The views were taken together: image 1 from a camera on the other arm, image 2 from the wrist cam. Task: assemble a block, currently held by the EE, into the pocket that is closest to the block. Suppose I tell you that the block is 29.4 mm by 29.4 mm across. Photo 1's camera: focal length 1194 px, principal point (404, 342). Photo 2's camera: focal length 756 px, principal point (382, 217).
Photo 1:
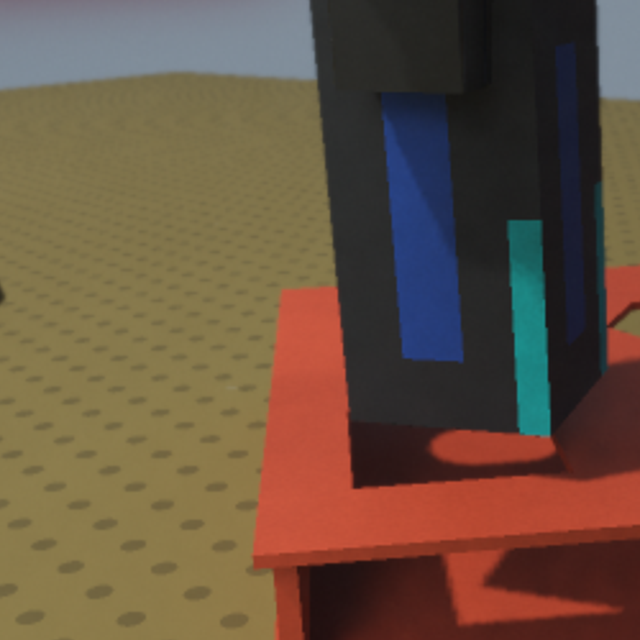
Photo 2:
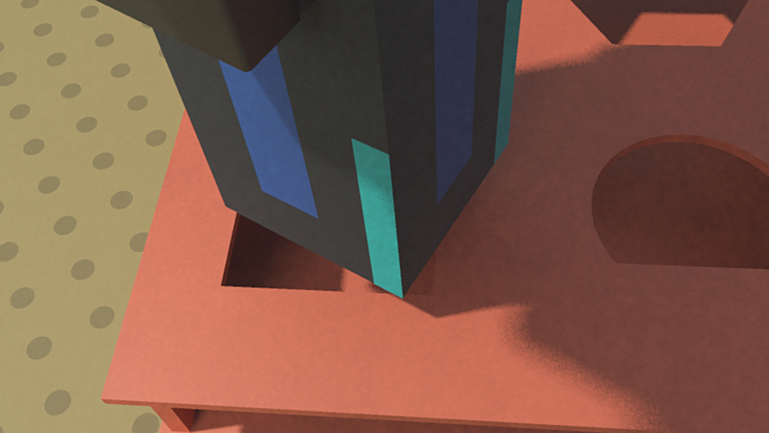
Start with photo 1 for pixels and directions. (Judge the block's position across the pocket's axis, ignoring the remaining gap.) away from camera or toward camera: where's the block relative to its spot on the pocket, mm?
away from camera, 1 mm

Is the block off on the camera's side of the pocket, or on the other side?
the other side

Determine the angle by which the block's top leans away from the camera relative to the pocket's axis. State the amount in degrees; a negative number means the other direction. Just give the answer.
+1

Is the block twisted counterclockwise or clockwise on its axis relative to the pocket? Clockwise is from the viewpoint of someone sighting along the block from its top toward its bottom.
Clockwise
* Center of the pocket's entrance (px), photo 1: (451, 439)
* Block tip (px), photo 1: (484, 393)
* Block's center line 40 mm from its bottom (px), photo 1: (467, 117)
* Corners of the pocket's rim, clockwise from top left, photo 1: (347, 411), (535, 397), (574, 471), (352, 489)
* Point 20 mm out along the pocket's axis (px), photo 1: (446, 308)
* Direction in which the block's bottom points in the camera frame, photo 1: [0.08, 0.96, 0.28]
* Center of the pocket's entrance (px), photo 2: (337, 202)
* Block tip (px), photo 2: (368, 175)
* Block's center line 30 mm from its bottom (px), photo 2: (345, 8)
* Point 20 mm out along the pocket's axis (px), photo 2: (322, 113)
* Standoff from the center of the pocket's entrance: 7 mm
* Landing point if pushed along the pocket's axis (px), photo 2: (371, 201)
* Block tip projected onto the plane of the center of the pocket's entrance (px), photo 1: (485, 435)
